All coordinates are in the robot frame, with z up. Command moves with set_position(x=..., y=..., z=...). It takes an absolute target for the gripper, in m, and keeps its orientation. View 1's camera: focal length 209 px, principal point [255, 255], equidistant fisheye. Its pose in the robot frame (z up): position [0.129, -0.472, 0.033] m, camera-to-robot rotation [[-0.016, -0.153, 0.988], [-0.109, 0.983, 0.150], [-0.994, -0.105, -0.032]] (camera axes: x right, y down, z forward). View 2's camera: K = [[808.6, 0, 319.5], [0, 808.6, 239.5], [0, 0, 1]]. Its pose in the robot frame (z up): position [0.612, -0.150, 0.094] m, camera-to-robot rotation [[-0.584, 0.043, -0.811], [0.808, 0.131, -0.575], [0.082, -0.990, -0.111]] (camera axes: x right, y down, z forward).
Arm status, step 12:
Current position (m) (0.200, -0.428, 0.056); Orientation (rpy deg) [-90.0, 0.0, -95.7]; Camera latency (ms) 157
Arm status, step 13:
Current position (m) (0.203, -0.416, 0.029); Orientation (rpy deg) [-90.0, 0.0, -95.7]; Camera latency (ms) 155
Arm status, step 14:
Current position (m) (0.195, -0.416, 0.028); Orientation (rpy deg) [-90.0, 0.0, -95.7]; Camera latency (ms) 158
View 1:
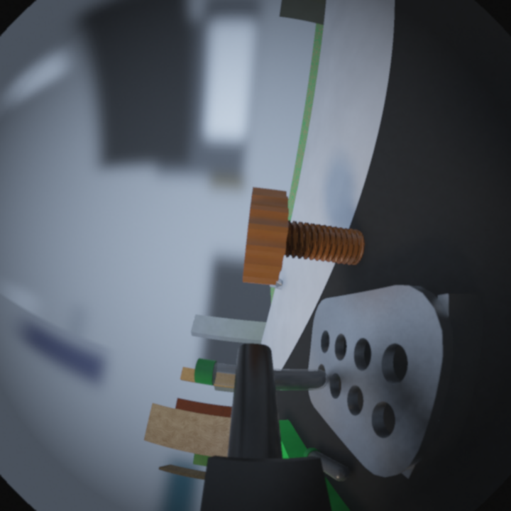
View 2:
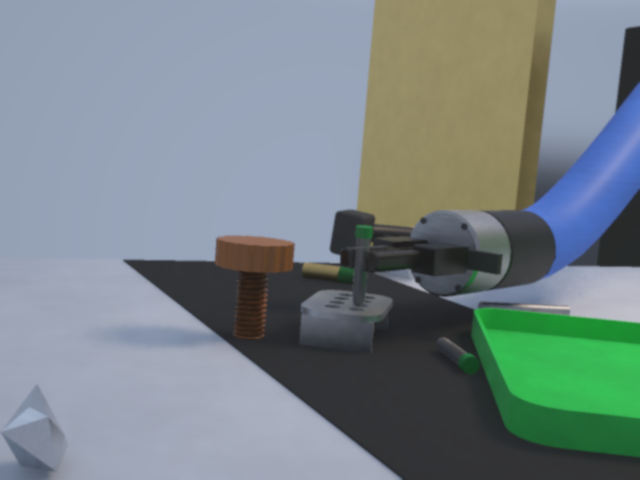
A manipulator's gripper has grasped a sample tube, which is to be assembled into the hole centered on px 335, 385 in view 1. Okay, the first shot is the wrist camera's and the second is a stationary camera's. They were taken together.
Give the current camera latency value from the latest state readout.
158 ms
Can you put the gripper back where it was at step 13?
set_position(x=0.203, y=-0.416, z=0.029)
